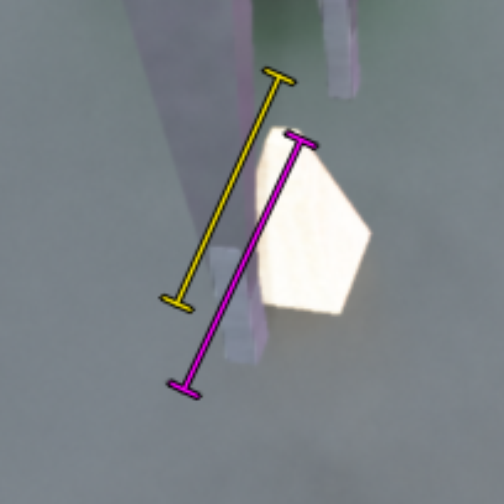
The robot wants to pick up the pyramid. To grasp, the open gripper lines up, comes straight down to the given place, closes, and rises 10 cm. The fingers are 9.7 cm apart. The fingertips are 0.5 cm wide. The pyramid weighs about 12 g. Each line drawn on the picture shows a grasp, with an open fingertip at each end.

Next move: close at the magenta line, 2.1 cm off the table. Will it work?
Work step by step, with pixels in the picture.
Open fingertips: [184, 389] and [301, 139]
Way in: clear.
The fingers overlap it by 2.1 cm from their tips.
Width at the pads: 1.9 cm
Once gripped, the pads press on it about 20° from head-on.
Weight: about 12 g
Center of mass: [292, 227], 0.5 cm horizontally from the middle of where it's gripped
The pads can hold that.
Answer: Yes
